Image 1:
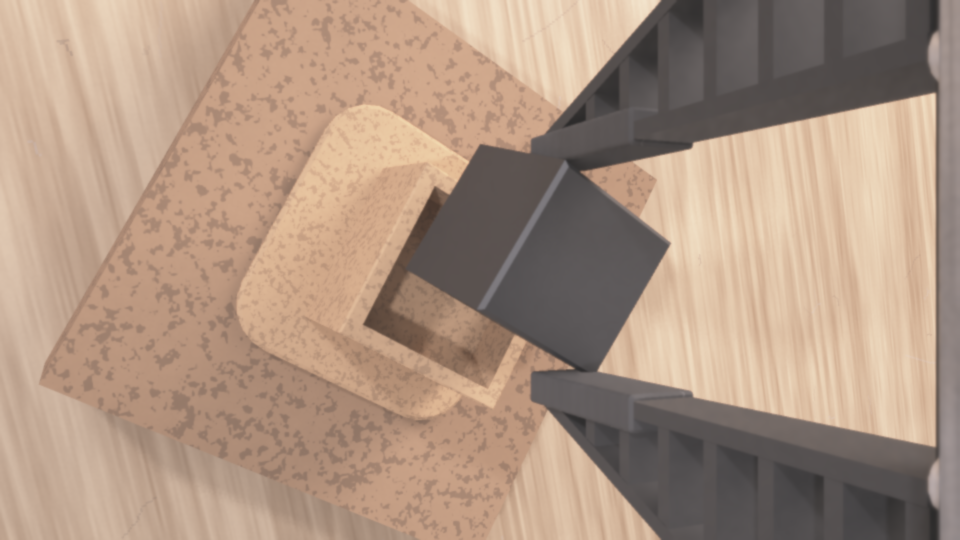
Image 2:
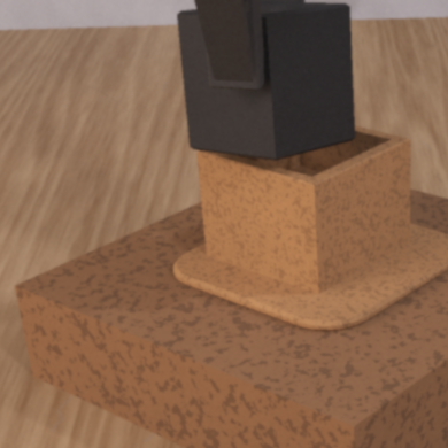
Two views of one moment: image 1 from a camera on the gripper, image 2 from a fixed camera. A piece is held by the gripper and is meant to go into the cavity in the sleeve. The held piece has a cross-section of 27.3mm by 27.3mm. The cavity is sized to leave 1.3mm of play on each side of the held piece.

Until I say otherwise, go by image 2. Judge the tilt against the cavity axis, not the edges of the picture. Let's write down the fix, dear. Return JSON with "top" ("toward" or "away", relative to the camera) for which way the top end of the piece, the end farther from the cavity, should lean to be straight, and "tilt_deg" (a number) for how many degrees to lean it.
{"top": "toward", "tilt_deg": 9}
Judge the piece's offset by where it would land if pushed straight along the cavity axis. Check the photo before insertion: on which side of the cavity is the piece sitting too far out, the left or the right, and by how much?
The left, 7 mm
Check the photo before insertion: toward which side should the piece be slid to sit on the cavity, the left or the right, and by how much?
The right, 7 mm
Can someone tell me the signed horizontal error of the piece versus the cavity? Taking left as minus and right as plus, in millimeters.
-7 mm
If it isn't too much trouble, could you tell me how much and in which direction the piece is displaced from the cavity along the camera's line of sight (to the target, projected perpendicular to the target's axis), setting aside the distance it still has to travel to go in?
8 mm toward the camera
